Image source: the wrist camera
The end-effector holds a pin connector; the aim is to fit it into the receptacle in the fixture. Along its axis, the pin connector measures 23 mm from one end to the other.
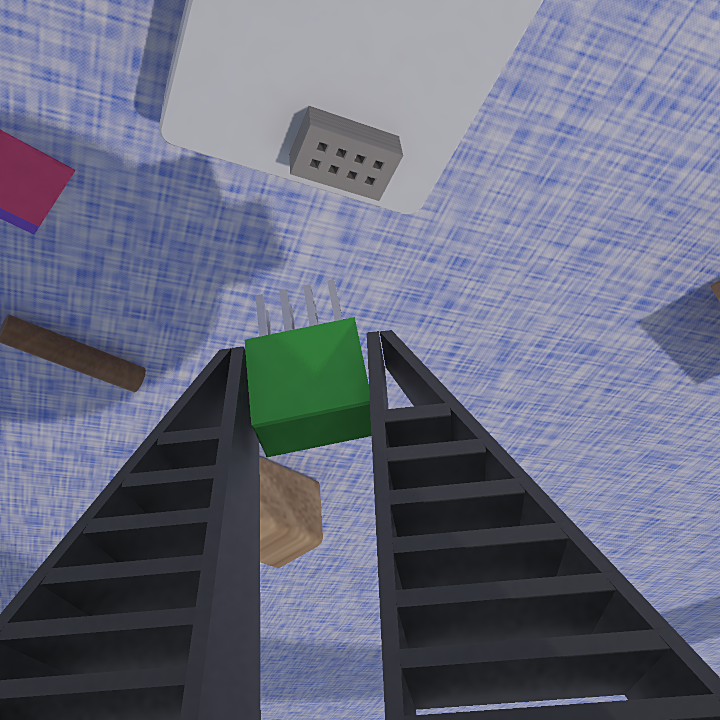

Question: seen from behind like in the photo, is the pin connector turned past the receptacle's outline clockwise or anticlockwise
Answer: anticlockwise
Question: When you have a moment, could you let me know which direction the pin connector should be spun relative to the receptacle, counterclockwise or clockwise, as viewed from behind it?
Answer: Clockwise
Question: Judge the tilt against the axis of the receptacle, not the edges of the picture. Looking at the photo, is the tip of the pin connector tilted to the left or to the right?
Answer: To the left.
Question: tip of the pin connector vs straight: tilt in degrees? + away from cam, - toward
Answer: -2.9°
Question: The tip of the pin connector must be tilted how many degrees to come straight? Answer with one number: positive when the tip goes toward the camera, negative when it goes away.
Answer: -2.9°
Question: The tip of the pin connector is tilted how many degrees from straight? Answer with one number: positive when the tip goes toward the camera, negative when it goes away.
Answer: +2.9°
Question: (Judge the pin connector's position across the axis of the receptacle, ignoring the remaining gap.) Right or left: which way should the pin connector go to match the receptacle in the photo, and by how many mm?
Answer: Right, 9.5 mm
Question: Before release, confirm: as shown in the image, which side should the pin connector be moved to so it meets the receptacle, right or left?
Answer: Right
